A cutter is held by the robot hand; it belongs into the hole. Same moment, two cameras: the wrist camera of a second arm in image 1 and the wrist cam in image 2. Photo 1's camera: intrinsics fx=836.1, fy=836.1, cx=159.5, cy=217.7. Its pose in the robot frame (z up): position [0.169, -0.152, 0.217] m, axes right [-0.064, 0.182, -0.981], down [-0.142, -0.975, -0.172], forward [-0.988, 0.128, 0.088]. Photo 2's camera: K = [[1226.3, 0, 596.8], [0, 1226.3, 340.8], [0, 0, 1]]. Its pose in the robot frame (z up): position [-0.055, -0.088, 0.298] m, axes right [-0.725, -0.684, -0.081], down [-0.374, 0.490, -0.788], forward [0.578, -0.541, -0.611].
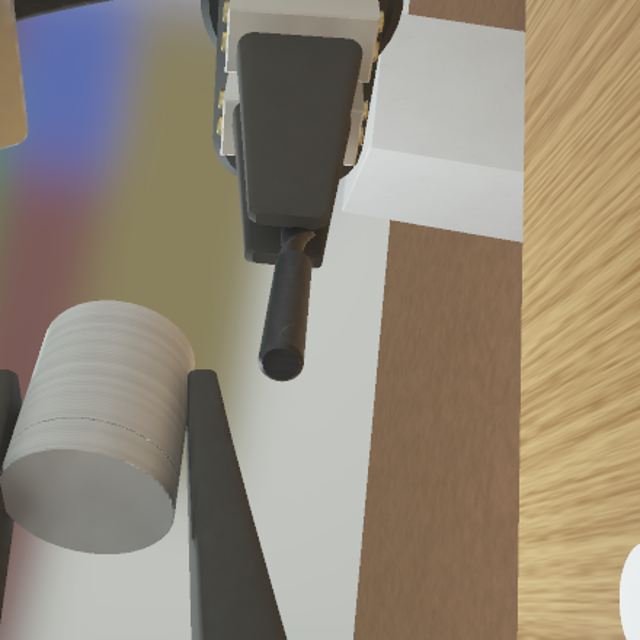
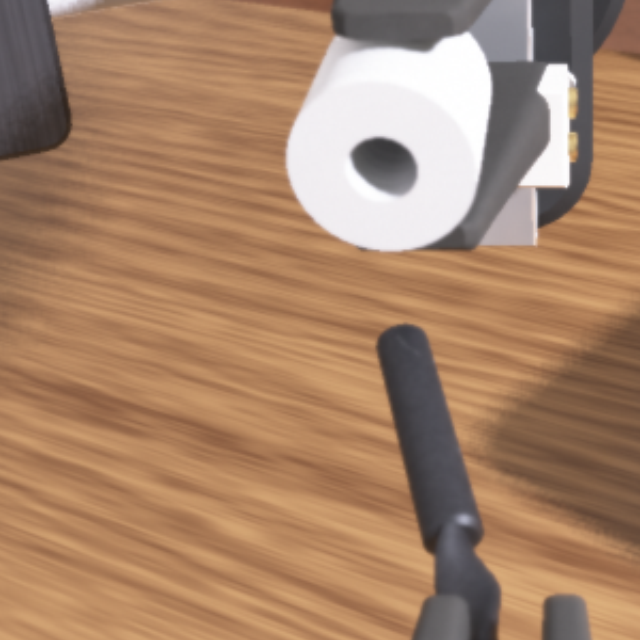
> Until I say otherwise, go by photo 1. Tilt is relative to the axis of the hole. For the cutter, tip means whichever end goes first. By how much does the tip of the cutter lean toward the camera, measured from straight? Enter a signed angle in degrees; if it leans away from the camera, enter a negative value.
16°
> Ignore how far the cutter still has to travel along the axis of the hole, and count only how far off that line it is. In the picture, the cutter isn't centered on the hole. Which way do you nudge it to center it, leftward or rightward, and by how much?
Leftward, 22.7 mm
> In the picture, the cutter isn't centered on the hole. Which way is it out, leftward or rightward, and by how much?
Rightward, 22.7 mm
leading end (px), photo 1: (280, 364)
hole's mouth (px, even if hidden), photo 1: (118, 356)
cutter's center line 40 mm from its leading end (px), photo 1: (295, 250)
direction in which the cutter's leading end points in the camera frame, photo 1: [-0.20, 0.36, -0.91]
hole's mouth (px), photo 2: (382, 169)
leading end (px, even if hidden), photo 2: (401, 341)
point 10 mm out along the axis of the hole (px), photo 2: (369, 212)
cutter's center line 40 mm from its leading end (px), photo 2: (467, 589)
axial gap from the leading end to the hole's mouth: 1.7 mm
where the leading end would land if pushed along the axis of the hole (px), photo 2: (403, 333)
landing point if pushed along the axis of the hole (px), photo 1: (280, 373)
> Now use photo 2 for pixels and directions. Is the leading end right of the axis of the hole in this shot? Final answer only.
yes
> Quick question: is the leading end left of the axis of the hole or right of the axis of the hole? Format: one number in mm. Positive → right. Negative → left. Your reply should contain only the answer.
+6.9
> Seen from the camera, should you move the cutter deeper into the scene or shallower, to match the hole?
Shallower
